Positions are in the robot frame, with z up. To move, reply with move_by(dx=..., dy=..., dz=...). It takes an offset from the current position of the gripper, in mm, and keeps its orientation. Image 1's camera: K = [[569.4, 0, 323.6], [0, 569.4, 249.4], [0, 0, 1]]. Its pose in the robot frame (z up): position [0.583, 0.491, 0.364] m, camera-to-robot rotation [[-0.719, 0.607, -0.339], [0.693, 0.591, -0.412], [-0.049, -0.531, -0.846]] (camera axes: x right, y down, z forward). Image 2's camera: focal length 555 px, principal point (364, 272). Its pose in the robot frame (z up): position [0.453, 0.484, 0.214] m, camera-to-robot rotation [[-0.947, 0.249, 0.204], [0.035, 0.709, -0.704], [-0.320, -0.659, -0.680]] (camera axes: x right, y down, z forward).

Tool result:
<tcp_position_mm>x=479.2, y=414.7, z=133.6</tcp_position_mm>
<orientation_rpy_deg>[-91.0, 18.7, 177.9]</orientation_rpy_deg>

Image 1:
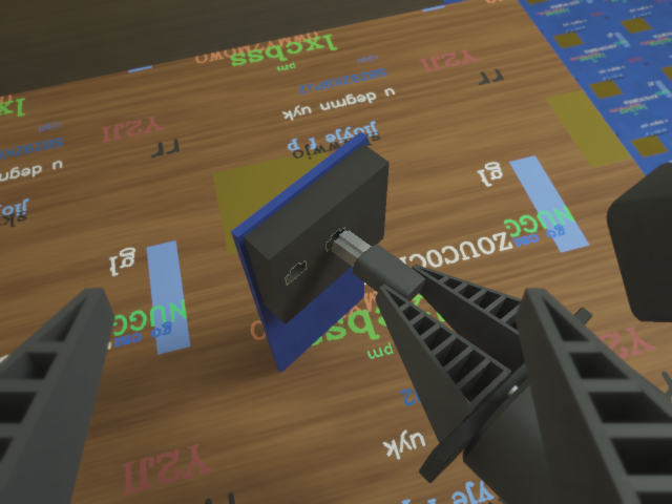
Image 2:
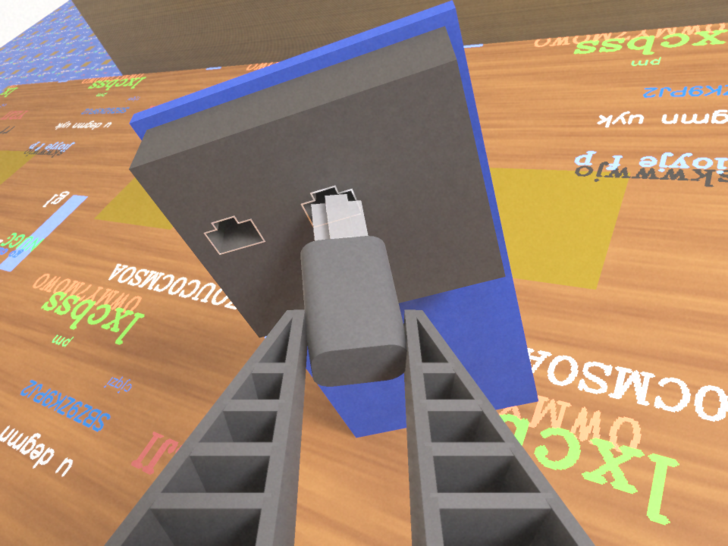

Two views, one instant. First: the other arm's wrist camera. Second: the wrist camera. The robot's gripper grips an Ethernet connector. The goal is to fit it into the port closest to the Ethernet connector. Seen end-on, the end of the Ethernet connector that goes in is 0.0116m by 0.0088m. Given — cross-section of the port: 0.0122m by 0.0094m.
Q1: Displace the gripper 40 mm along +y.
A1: move_by(dx=0.0, dy=40.0, dz=0.0)
